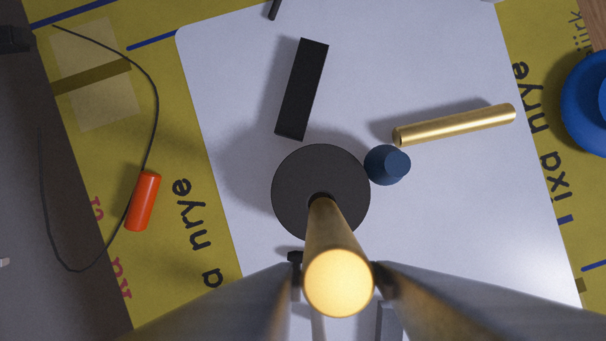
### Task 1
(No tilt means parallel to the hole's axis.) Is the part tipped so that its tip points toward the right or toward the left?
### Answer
Its tip points toward the right.
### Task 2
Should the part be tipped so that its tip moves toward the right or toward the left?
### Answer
Its tip should move toward the left.
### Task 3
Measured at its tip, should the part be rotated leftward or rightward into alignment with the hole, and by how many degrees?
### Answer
Leftward, 2.5°
